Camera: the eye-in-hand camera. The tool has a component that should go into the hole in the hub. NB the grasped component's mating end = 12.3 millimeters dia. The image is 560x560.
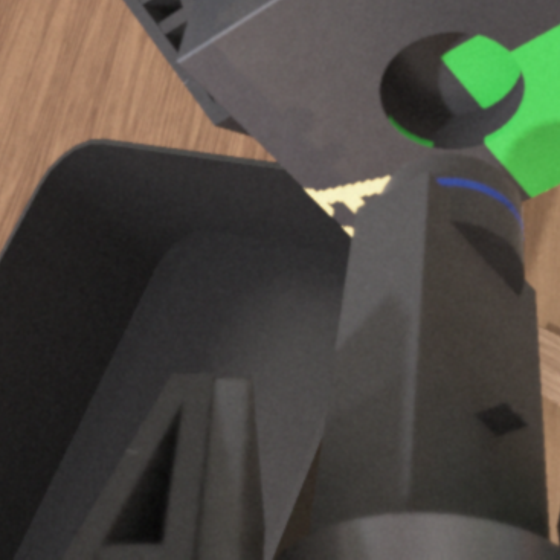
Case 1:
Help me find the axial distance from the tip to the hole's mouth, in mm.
11
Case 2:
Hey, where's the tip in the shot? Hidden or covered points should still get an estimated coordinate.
(449, 205)
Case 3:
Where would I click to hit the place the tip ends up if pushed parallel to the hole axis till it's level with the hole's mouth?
(448, 127)
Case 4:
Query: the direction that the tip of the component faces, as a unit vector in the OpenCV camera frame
[0.08, -0.64, 0.77]
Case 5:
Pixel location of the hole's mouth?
(452, 93)
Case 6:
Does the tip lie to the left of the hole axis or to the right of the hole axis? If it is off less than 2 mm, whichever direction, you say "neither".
neither
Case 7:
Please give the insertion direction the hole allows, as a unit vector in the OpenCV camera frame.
[0.05, -0.64, 0.77]
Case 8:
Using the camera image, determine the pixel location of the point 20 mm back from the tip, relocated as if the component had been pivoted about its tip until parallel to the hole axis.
(452, 392)
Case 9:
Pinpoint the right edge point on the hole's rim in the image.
(526, 91)
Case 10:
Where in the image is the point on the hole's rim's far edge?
(453, 149)
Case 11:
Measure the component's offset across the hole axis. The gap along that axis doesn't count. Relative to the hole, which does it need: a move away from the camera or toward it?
toward
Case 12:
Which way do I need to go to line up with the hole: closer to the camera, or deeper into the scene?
Closer to the camera.
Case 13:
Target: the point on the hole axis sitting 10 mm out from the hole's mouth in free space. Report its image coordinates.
(453, 164)
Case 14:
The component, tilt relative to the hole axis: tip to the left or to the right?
right
